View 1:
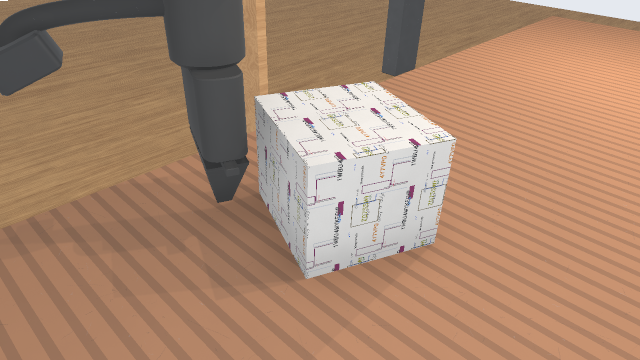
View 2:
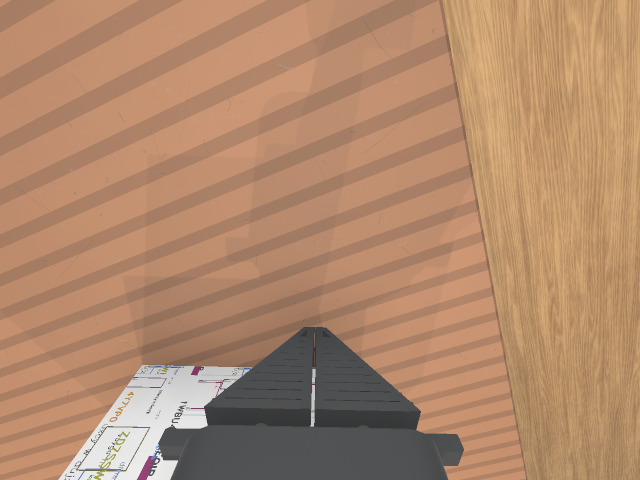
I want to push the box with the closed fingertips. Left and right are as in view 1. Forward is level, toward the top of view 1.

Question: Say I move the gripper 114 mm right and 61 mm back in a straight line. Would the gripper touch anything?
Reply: Yes.
